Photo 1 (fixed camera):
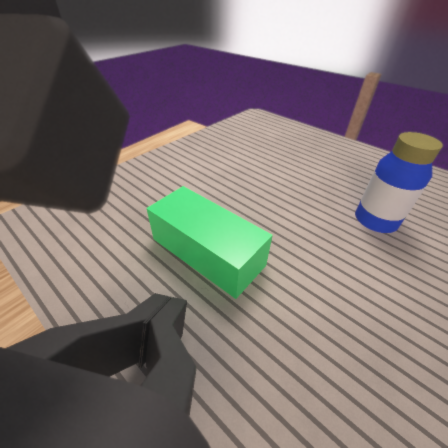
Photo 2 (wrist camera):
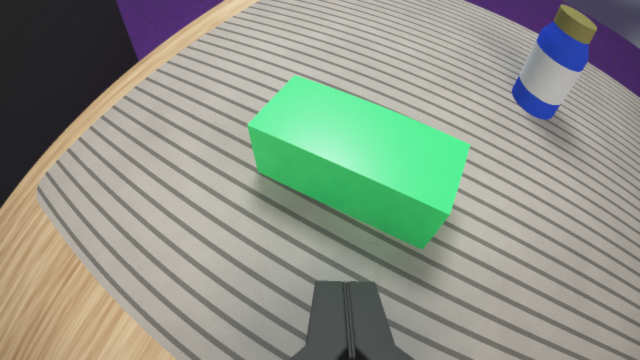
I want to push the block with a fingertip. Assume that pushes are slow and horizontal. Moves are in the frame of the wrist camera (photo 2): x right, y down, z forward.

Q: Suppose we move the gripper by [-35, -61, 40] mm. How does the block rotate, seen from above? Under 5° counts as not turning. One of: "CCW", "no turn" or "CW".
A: CW
